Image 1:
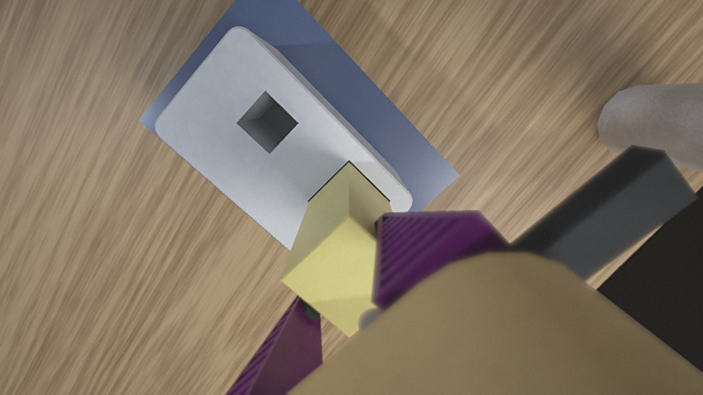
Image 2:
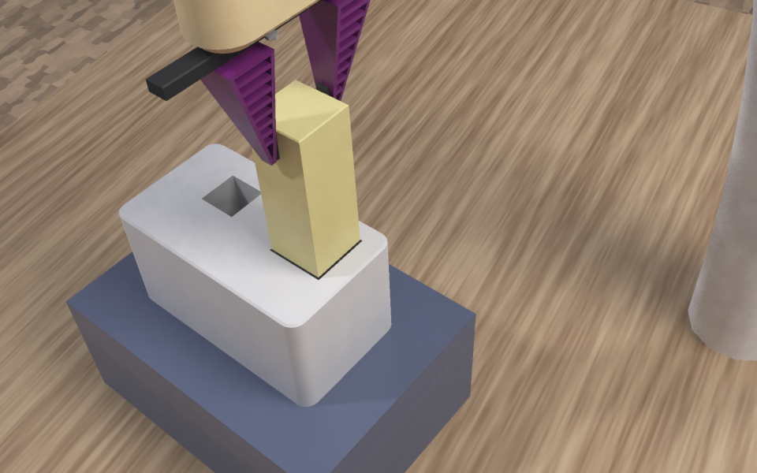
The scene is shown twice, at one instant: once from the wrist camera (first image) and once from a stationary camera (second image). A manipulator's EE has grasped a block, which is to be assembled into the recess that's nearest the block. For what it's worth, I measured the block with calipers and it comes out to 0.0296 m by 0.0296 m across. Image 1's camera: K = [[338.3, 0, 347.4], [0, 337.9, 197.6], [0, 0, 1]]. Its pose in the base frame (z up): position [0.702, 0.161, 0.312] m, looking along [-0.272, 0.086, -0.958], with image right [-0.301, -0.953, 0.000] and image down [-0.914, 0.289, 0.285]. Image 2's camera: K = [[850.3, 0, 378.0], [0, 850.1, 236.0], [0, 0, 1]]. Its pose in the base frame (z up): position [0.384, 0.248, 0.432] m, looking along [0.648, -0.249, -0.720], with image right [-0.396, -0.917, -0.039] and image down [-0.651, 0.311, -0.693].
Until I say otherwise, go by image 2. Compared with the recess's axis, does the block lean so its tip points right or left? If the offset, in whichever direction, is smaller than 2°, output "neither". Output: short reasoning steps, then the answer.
Tip at [316, 245]
50 mm back along its center line: [304, 165]
If it were straight, that would be at [305, 165]
The difference has a component of 0.4 px left
At about 2.34 px/mm, that's 0.4 / 2.34 = 0.2 mm
Its back end leans asin(0.2 / 50) = 0° that way
Answer: neither
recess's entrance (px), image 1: [349, 201]
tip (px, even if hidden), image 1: [349, 201]
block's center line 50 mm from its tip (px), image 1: [349, 239]
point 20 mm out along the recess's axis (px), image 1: [349, 213]
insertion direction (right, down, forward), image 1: [0.00, -0.29, 0.96]
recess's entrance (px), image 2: [316, 245]
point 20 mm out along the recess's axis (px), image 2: [312, 215]
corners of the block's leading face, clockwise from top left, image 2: [273, 249], [314, 215], [358, 240], [318, 277]
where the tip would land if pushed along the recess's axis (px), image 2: [316, 245]
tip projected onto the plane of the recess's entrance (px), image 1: [349, 201]
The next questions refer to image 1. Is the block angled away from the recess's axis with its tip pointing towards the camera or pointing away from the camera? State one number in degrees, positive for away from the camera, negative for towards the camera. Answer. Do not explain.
0
